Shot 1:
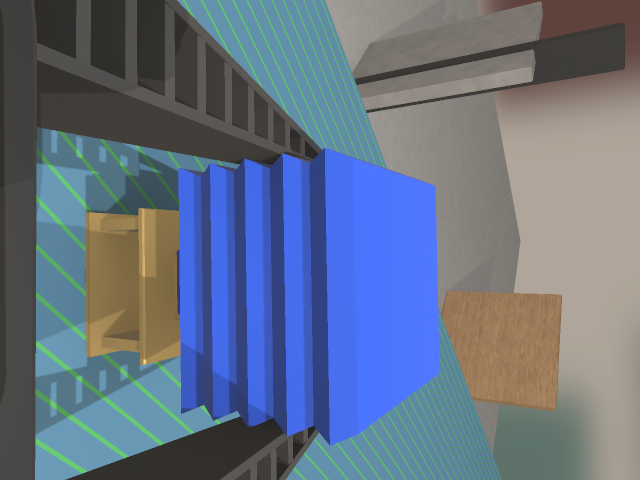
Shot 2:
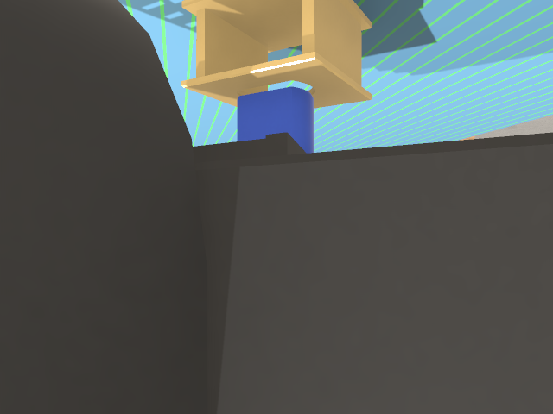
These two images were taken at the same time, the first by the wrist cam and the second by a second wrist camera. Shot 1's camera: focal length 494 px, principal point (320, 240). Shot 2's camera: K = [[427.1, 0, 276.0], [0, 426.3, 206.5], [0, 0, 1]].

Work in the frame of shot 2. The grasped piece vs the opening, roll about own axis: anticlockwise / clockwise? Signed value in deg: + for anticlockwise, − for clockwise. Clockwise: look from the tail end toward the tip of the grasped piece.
0

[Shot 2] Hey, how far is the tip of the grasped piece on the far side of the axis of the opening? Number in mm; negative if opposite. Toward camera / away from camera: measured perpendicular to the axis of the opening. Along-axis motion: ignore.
-2.0

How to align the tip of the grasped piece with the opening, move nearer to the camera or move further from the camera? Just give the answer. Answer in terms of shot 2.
further

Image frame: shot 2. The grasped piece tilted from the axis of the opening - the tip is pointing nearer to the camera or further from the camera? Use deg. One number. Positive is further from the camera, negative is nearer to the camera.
0

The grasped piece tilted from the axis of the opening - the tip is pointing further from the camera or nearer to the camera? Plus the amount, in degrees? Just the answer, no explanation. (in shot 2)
0°
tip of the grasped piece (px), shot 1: (192, 280)
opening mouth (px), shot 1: (192, 284)
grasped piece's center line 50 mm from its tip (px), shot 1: (356, 284)
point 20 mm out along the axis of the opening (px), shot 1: (248, 285)
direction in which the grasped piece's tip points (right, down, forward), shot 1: [-0.86, 0.02, 0.51]
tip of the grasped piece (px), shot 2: (275, 96)
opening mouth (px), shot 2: (275, 92)
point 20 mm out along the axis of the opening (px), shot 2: (275, 164)
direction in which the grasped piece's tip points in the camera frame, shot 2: [0.00, -1.00, 0.02]
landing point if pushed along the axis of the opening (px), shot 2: (275, 89)
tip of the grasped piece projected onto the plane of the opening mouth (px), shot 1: (187, 280)

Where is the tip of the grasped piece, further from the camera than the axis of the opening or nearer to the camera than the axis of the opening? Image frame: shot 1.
nearer

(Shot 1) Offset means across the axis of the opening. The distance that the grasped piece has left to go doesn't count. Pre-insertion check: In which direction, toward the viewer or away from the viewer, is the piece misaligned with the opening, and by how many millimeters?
Toward the viewer, 1.8 mm
